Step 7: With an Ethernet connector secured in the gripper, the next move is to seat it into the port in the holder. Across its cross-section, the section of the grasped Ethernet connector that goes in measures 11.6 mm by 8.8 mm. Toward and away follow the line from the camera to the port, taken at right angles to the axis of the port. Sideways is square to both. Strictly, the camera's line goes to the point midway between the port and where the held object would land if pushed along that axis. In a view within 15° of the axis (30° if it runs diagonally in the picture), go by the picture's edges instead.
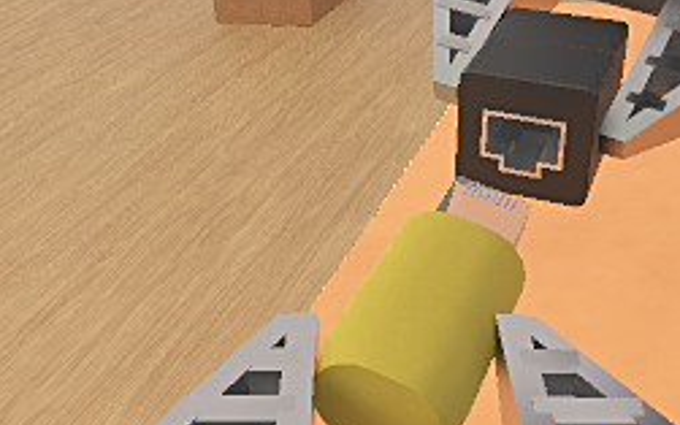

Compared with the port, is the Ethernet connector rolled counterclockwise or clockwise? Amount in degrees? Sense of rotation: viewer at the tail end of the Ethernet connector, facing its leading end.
Clockwise, 12 degrees

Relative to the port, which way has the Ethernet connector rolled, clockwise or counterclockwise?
Clockwise

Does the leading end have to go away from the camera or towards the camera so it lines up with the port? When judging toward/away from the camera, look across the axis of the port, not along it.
Towards

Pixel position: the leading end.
(489, 206)

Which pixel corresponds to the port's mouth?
(522, 139)

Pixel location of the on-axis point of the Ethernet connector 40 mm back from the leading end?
(397, 373)

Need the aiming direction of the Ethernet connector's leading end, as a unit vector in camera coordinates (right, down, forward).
[0.39, -0.42, 0.81]

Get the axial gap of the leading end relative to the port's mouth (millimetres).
20 mm

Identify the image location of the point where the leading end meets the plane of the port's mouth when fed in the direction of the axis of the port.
(521, 148)
